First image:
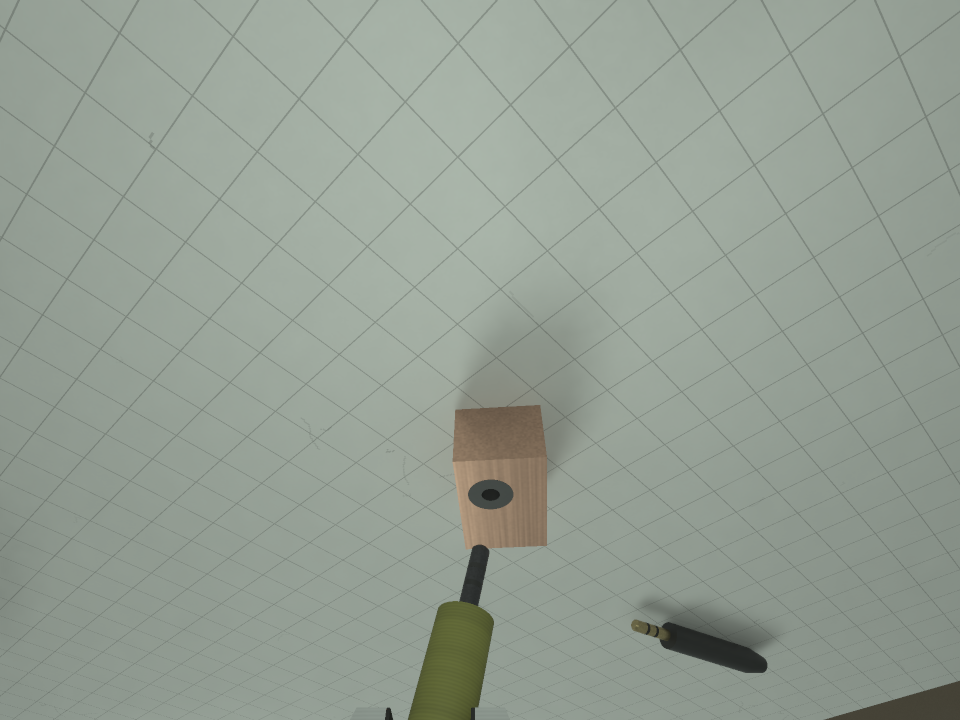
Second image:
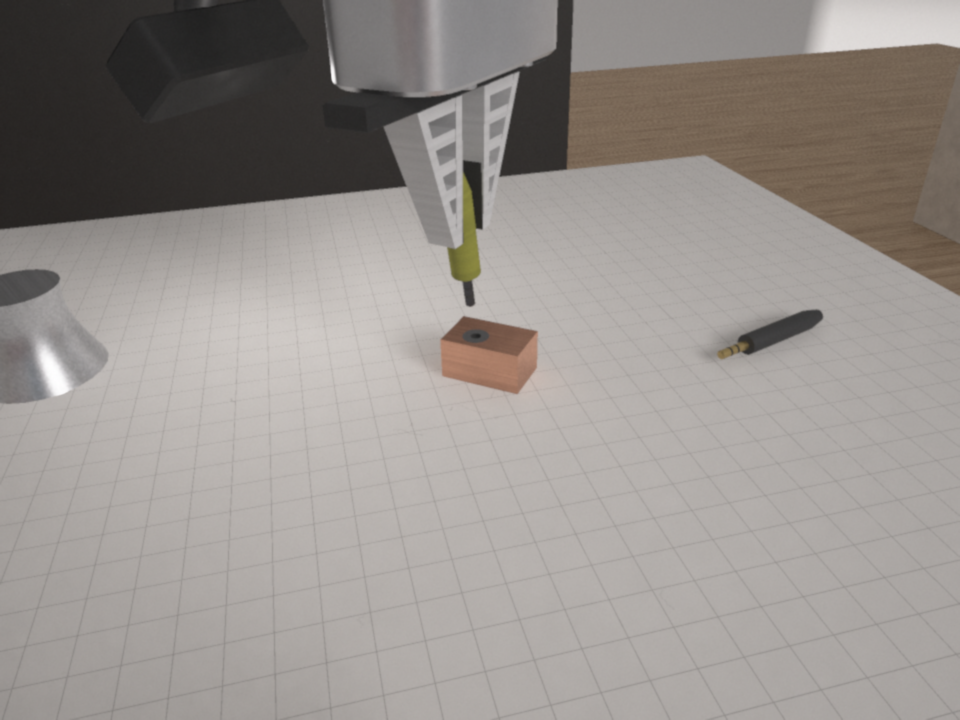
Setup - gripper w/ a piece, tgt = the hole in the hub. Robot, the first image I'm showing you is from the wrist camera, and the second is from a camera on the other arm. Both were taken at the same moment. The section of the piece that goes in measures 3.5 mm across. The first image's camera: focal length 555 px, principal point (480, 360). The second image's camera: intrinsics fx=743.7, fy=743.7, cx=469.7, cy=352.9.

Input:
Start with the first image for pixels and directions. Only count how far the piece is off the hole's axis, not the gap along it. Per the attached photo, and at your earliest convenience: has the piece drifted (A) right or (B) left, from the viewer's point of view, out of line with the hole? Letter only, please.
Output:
B
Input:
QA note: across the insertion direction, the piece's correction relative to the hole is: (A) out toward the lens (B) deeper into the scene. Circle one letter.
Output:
B
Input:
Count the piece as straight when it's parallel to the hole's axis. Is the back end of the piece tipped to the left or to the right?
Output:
left
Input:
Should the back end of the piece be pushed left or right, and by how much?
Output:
Right, 12°
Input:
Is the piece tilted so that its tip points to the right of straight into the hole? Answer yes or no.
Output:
yes
